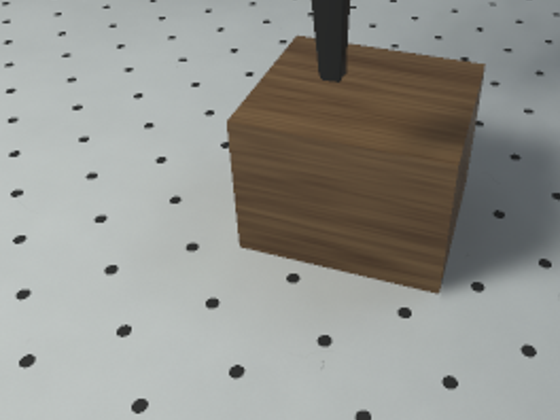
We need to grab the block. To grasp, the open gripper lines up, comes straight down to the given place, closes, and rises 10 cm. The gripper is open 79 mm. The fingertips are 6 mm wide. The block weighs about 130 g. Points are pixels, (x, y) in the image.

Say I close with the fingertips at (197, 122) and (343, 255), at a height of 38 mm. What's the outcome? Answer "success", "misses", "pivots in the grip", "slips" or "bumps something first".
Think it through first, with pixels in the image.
Way in: clear.
The fingers overlap it by 14 mm from their tips.
They meet a corner or a slope.
That's too steep for friction to hold.
Answer: slips
